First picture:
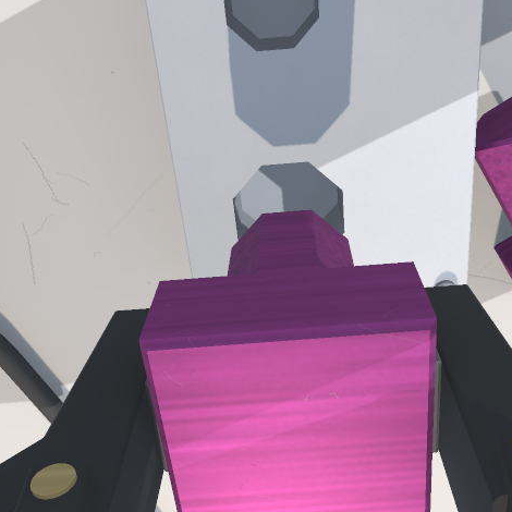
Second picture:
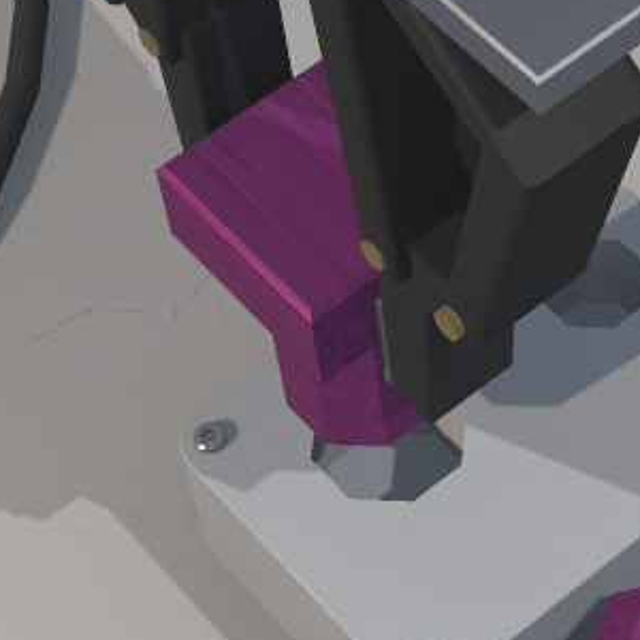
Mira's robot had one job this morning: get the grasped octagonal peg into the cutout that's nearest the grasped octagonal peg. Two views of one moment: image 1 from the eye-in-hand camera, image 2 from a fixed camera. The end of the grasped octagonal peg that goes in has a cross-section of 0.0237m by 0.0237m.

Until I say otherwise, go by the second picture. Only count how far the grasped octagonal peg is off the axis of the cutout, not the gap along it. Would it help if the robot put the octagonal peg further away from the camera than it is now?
Yes
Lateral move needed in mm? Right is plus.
2.7 mm
